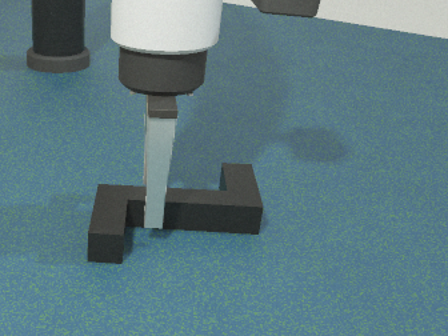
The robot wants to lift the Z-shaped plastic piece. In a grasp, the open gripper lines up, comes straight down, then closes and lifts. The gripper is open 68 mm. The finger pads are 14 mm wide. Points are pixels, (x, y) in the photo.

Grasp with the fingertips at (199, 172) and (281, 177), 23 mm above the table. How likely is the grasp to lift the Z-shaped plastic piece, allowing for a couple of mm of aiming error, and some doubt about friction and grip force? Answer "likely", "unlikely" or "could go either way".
could go either way
